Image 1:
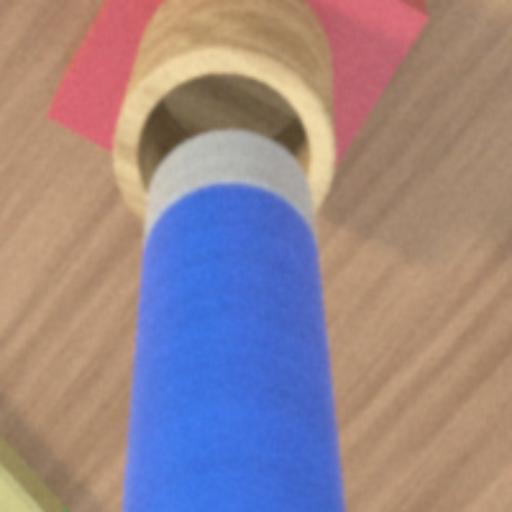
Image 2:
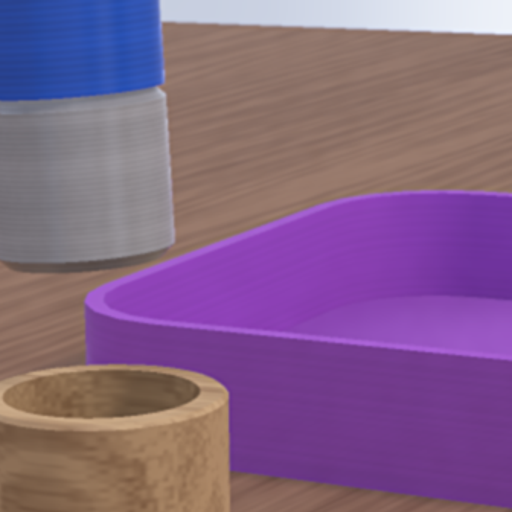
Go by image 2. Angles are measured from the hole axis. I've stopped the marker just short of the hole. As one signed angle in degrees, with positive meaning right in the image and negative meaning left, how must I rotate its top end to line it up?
2°
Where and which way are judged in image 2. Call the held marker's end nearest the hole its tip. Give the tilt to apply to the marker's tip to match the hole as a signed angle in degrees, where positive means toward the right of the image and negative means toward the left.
-2°
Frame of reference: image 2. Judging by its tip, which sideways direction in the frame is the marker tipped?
Right
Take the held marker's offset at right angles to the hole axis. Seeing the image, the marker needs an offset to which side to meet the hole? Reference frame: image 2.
The right
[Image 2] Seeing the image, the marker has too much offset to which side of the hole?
The left
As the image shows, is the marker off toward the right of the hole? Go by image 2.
No
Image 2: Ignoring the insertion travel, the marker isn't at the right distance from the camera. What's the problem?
It's too far from the camera.
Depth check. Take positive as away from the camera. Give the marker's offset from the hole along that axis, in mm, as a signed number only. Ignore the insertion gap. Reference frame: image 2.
+1.0
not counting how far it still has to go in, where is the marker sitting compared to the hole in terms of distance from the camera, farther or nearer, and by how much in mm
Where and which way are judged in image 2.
farther, 1.0 mm
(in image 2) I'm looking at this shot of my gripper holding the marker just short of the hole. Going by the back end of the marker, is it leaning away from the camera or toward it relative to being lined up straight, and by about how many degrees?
Away from the camera, 3°
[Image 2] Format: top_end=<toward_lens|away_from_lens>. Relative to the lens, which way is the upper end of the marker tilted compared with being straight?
top_end=away_from_lens
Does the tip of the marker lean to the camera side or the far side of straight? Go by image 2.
It leans to the camera side, by 3°.
